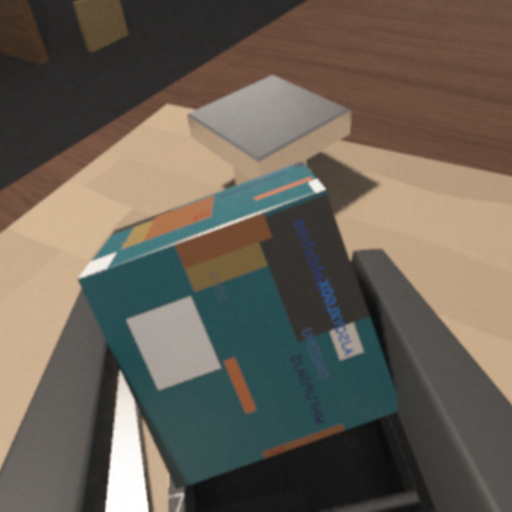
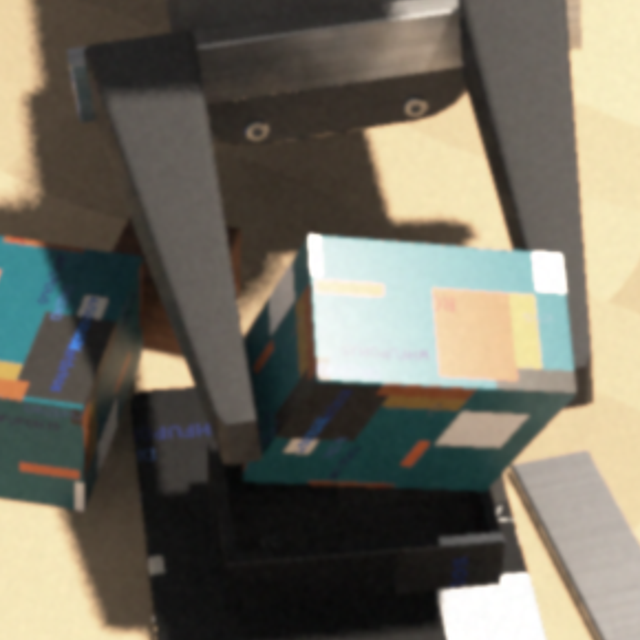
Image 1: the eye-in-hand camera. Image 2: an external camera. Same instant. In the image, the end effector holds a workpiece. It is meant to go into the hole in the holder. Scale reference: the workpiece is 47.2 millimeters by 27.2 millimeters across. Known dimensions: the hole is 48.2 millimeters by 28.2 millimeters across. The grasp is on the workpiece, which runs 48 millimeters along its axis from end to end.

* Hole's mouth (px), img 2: (354, 492)
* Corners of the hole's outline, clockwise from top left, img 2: (221, 451), (465, 433), (490, 533), (237, 554)

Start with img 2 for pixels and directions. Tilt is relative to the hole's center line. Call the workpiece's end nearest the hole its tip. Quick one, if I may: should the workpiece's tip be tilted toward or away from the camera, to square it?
Toward
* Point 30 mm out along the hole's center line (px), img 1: (281, 383)
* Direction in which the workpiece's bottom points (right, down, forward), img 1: [0.34, 0.92, 0.18]
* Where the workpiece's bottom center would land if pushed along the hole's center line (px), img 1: (286, 443)

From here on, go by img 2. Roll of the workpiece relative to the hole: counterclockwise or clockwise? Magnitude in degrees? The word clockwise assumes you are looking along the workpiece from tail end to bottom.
0°
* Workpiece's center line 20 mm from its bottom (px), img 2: (395, 376)
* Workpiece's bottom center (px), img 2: (362, 418)
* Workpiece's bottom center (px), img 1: (281, 403)

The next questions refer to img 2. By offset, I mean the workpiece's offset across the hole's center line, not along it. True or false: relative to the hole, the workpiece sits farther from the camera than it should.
False

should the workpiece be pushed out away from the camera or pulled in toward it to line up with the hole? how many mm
pushed out away from the camera, 0.9 mm
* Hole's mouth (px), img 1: (289, 447)
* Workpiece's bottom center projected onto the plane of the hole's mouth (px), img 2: (358, 495)
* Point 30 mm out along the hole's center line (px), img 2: (361, 375)

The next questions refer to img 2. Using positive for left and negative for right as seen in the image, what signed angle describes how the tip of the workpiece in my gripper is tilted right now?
16°

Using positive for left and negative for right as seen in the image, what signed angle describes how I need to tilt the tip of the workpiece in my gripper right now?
-16°
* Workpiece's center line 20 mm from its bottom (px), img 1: (250, 327)

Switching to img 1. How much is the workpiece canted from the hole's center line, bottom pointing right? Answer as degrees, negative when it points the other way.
13

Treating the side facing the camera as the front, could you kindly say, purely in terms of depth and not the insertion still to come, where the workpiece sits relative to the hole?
Behind it
